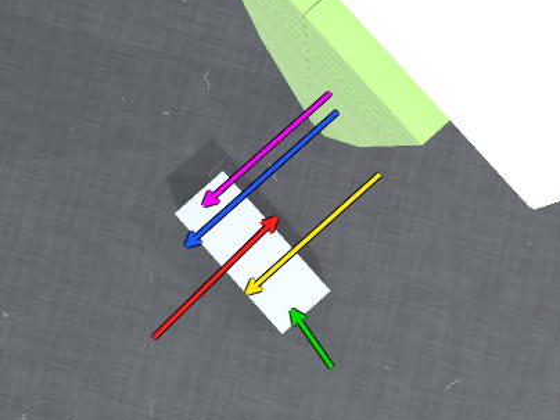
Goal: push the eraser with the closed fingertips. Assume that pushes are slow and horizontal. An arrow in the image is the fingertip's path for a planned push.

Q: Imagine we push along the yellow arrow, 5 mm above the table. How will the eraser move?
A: It slides, and turns clockwise by about 50° (seen from above).
